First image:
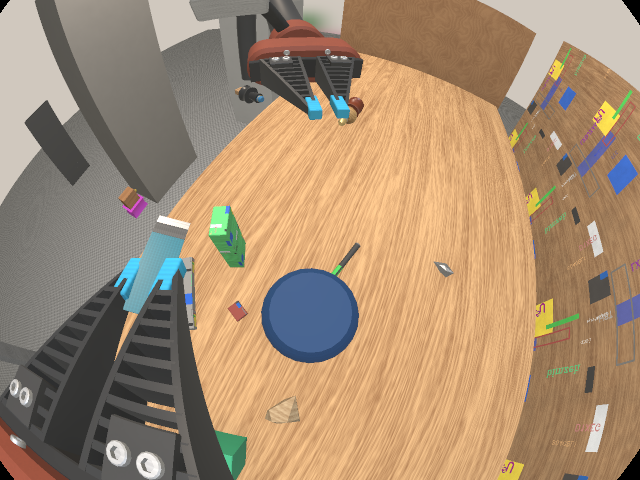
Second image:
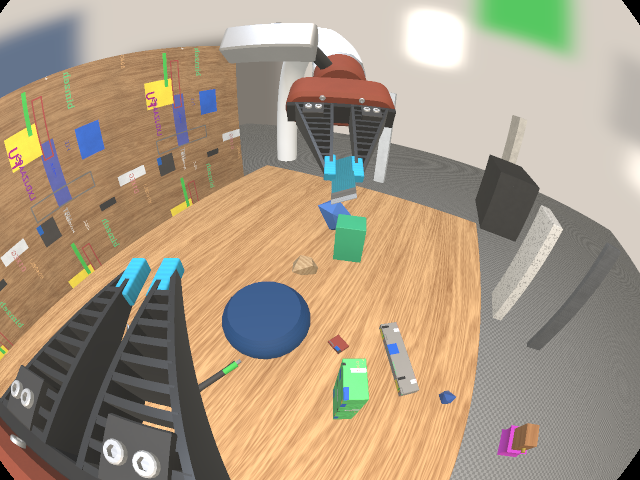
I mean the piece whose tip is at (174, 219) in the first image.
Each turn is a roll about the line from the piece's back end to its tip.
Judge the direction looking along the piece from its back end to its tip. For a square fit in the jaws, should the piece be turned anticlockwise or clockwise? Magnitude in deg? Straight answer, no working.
Anticlockwise, 23 degrees
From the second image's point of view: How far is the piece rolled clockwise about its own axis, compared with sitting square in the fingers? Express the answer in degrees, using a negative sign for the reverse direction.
-23
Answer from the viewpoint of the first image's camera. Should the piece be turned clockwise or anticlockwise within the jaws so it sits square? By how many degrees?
Anticlockwise, 23 degrees
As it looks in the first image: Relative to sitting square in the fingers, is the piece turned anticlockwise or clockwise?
Clockwise
